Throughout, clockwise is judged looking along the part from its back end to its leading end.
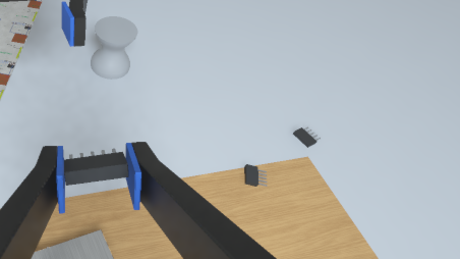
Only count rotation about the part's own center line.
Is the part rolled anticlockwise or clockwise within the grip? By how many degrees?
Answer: 5° anticlockwise
